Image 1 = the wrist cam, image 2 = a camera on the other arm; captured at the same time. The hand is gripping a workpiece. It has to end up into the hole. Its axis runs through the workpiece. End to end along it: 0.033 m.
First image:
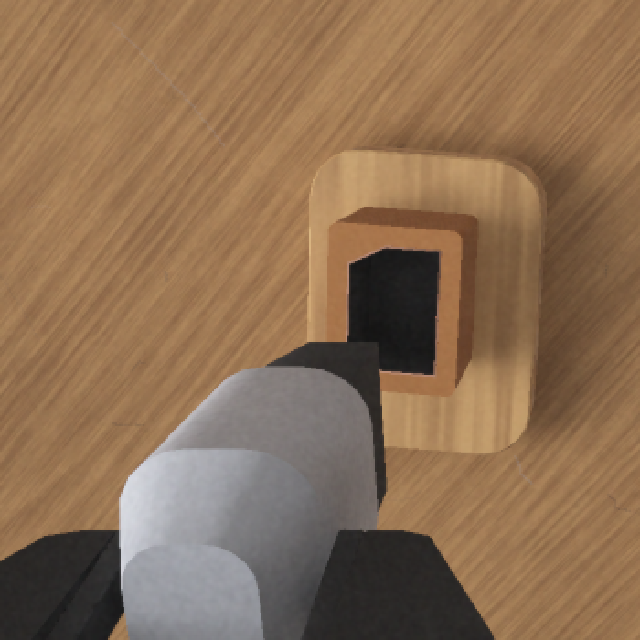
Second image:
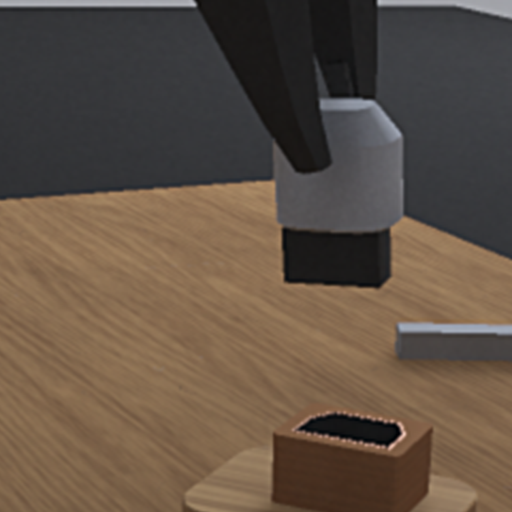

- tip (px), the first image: [327, 416]
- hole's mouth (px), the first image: [392, 310]
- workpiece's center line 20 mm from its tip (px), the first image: [259, 522]
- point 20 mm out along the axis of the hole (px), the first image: [349, 356]
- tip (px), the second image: [342, 276]
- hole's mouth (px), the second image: [354, 428]
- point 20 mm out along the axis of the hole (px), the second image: [359, 330]
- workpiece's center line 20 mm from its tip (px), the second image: [338, 172]
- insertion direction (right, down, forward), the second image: [-0.05, 0.95, 0.31]
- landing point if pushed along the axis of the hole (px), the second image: [335, 426]
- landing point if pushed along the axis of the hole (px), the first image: [398, 333]
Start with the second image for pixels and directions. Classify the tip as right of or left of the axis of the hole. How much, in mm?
4 mm left
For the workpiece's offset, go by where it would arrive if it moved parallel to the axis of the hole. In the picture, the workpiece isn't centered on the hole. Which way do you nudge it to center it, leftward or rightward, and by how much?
Rightward, 4 mm
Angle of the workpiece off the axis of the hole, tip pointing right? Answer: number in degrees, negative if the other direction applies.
+4.5
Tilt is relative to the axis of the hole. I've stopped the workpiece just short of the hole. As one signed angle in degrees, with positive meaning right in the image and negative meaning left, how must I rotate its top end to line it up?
4.5°
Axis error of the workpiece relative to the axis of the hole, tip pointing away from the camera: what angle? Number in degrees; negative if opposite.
+1.2
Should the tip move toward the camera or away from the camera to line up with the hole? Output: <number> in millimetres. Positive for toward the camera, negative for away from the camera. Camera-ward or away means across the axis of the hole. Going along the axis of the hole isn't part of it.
0
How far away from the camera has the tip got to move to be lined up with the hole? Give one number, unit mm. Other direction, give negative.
0
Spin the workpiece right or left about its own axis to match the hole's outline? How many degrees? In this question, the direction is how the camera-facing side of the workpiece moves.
3.9 degrees left
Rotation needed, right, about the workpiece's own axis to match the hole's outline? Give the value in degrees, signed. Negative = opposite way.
-3.9
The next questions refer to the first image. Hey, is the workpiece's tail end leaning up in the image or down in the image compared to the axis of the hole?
down
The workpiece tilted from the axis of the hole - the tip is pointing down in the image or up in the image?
up
